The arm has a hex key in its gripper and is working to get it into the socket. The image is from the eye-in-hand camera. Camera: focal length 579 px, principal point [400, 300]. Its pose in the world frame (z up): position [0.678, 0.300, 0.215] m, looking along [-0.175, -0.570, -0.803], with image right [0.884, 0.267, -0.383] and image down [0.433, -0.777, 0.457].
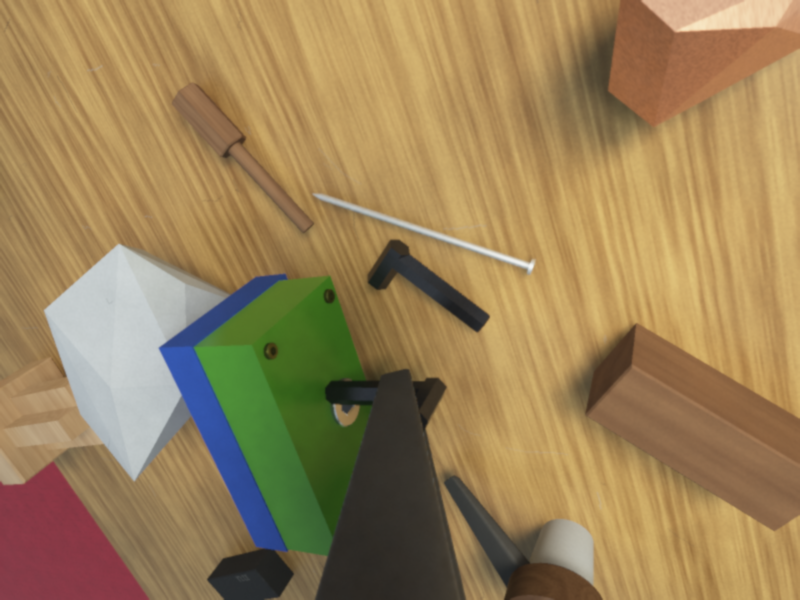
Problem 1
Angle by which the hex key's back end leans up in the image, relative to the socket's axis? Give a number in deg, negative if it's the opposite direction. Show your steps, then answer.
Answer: Tip at [330, 392]
30 mm back along its center line: [409, 393]
If it were straight, that would be at [409, 393]
The difference has a component of 0.7 px down in the image
At about 3.21 px/mm, that's 0.7 / 3.21 = 0.2 mm
Its back end leans asin(0.2 / 30) = 0° that way
Answer: 0
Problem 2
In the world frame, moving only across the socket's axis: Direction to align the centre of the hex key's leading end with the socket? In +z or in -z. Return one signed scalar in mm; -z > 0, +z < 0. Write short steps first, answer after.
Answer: Move down in the image ≈ 3.2 mm, along [0.44, -0.67, 0.59]
Move away from the camera ≈ 11.5 mm, along [0.32, -0.49, -0.81]
z: 3.2 × 0.59 + 11.5 × -0.81 = -7.4 mm
Answer: 7.4
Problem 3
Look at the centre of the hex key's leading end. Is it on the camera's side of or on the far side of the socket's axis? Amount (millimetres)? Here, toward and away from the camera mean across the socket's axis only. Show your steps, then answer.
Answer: Tip at [330, 392], socket at [347, 402]
Gap along the axis ≈ 0.2 mm
Pushed straight in, it lands at [329, 392]
Its miss has a component of 18.4 px towards the camera
Scale that way ≈ 1.6 px/mm
Offset = 18.4 / 1.6 = 11.5 mm
Answer: camera's side, 11.5 mm
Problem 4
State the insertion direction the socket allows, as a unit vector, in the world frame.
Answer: [-0.84, -0.55, 0.00]
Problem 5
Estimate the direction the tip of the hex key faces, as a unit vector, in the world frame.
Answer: [-0.84, -0.54, 0.00]
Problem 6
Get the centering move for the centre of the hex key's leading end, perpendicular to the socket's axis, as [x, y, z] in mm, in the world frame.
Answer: [5.2, -7.8, -7.4]
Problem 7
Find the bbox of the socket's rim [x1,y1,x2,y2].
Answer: [342, 390, 353, 413]
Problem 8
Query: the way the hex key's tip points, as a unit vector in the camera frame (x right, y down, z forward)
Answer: [-0.89, 0.06, 0.46]
